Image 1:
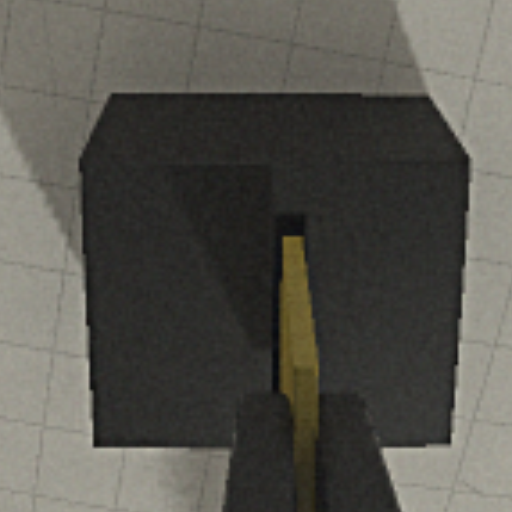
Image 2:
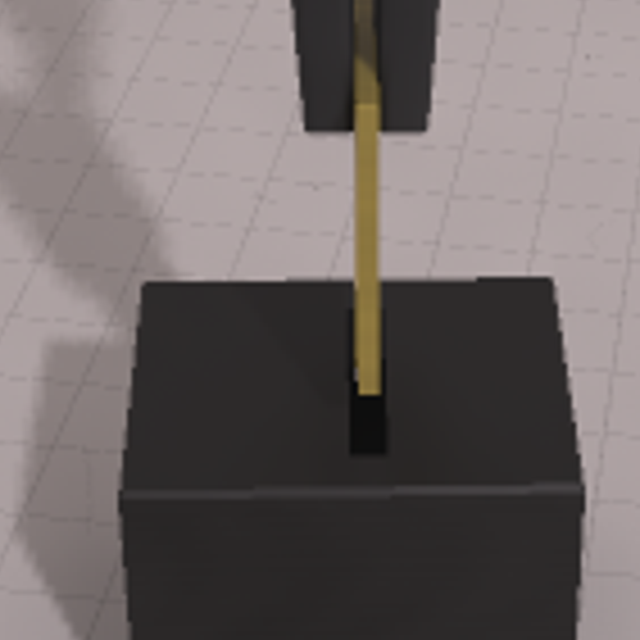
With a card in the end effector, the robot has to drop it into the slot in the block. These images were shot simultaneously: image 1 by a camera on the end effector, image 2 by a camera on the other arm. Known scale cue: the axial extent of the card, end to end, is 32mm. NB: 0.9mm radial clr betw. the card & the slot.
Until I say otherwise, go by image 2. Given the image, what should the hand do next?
It's lined up and straight, so push it straight in.
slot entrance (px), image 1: (288, 316)
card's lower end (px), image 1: (290, 334)
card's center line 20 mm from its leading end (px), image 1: (297, 419)
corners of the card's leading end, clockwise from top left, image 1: (282, 235), (301, 235), (297, 426), (279, 426)
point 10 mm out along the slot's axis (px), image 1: (291, 352)
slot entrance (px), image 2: (366, 379)
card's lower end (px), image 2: (366, 325)
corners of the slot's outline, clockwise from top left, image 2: (346, 309), (382, 308), (388, 455), (349, 455)
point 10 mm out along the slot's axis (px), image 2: (366, 297)
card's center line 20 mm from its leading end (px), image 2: (365, 154)
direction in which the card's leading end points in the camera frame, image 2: [-0.02, 0.81, 0.58]
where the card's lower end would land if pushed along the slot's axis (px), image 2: (366, 376)
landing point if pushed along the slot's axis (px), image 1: (288, 312)
